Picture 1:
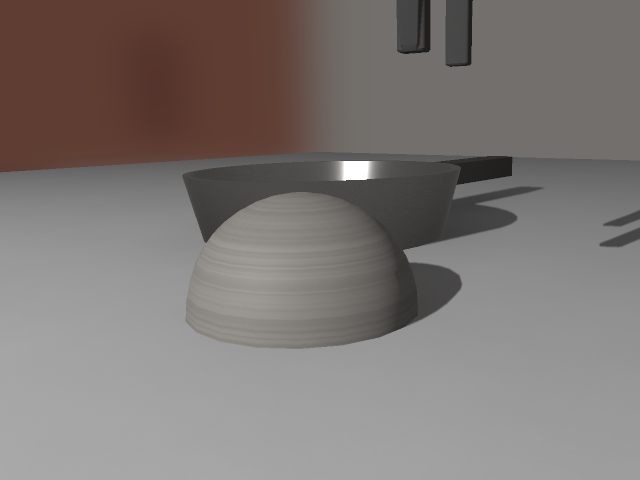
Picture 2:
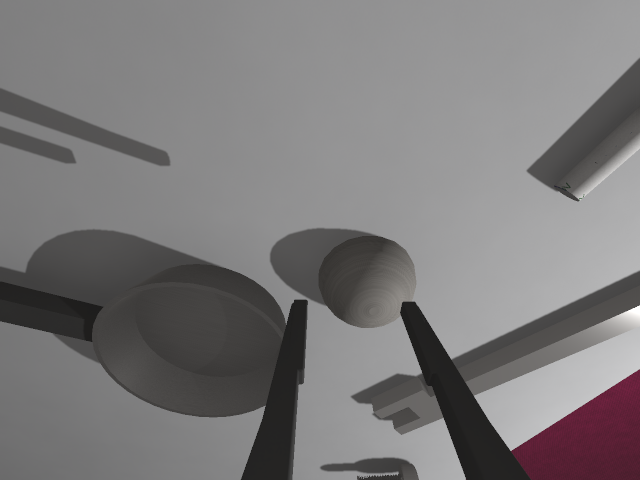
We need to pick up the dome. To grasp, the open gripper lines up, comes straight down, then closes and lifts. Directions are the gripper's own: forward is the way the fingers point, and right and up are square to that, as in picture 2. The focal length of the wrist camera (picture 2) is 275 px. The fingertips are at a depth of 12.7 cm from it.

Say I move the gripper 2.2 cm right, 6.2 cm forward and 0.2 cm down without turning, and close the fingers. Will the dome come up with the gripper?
No

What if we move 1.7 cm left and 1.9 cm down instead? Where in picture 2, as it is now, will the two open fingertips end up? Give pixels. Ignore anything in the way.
(272, 334) and (359, 335)

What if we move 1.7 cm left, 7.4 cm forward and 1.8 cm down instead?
(288, 255) and (347, 256)

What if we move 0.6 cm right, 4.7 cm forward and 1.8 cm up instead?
(321, 227) and (395, 229)

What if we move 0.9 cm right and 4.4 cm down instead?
(324, 369) and (404, 370)

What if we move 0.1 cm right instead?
(309, 305) and (402, 307)
